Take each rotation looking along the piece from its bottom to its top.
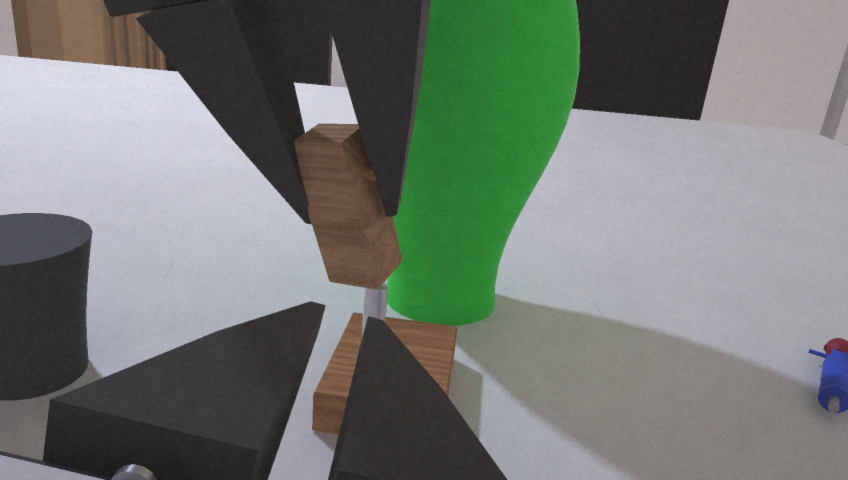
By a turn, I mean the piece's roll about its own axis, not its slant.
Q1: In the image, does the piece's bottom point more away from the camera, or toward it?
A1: away
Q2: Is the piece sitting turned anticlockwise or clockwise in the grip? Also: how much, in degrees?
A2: anticlockwise, 21°
